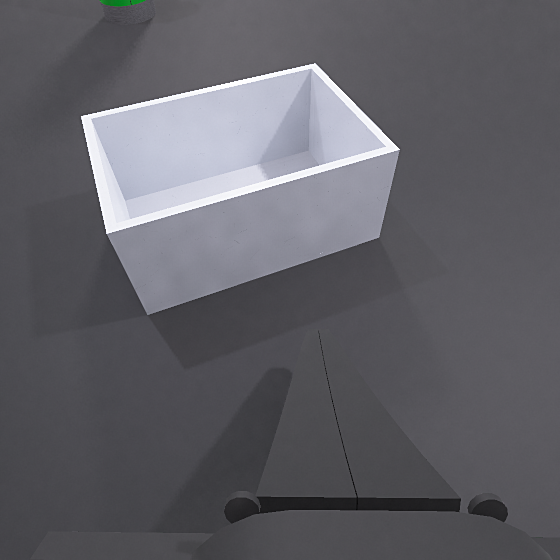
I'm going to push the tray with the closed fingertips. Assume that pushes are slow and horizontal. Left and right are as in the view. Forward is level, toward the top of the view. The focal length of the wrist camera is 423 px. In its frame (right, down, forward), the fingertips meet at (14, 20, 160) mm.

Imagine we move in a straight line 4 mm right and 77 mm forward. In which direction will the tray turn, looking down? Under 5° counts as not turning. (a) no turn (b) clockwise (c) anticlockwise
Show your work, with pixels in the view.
The push goes from (317, 333) to (317, 195).
In the view, it goes mostly up.
The center of mass is at (238, 189).
The push's line passes right of the center of mass.
Pushing up, right of the center of mass, turns it counterclockwise.
Answer: c
